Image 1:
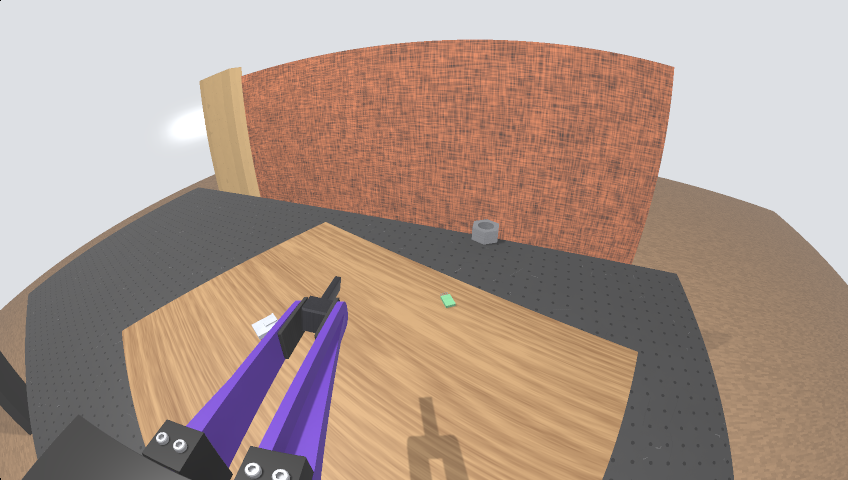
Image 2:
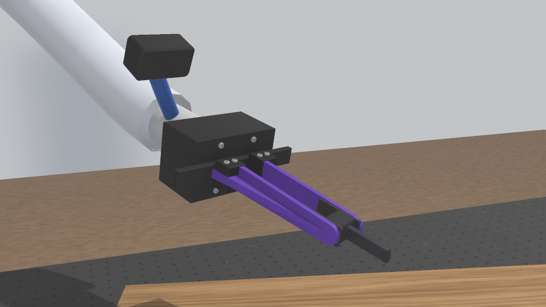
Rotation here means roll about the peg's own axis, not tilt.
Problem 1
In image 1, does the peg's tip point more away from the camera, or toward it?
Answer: away
